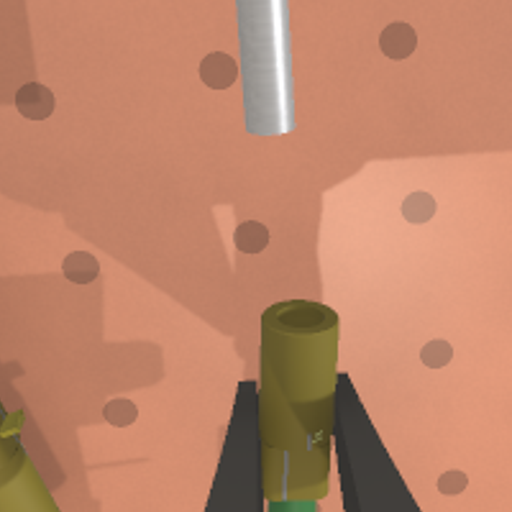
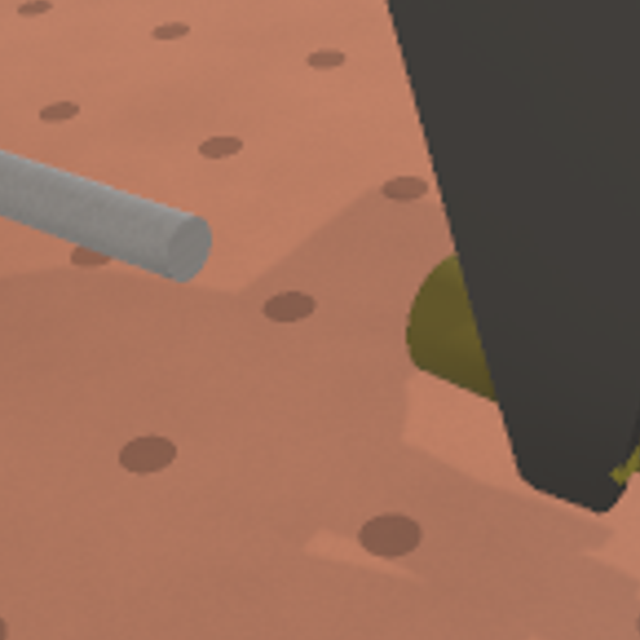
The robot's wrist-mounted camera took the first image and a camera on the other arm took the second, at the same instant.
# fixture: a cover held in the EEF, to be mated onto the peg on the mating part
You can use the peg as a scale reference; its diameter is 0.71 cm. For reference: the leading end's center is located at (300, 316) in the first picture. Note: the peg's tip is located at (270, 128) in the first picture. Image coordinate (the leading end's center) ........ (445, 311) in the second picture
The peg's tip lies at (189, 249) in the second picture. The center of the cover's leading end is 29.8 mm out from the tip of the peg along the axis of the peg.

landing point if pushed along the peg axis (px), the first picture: (289, 129)
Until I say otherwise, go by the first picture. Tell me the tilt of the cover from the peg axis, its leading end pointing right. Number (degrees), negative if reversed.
5
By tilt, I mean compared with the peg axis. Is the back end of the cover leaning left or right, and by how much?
Left, 5°
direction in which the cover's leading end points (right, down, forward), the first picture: [0.05, -0.95, -0.30]
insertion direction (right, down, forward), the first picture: [-0.04, -0.94, -0.33]
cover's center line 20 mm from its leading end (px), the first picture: (295, 428)
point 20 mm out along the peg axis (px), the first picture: (278, 256)
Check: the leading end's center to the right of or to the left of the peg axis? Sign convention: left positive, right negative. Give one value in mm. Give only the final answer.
-2.7
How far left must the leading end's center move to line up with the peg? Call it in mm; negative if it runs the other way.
2.7
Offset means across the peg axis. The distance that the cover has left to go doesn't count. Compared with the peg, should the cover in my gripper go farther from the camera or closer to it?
It should go farther from the camera.
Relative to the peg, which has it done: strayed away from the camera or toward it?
toward
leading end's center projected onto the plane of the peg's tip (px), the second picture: (204, 228)
